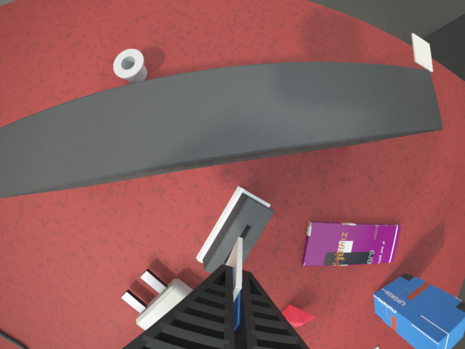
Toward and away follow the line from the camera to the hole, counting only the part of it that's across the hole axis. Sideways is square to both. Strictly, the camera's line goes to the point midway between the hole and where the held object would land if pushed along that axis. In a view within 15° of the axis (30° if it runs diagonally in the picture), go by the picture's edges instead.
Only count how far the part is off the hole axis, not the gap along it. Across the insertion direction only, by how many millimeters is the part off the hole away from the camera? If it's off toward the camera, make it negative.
-2.7 mm
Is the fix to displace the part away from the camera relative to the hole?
Yes
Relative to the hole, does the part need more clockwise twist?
Yes.
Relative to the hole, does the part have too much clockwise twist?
No.
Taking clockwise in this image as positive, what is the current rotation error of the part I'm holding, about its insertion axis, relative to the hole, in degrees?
-12°
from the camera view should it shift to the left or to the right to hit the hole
to the right
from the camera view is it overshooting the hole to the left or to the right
to the left
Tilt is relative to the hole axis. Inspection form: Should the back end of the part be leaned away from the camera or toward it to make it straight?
The back end should be leaned 6° toward the camera.
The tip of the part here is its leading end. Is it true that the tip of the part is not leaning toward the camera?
No
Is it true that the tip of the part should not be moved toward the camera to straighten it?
Yes
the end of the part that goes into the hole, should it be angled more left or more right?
left
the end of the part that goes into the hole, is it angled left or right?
right
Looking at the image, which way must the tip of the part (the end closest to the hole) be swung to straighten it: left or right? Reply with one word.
left
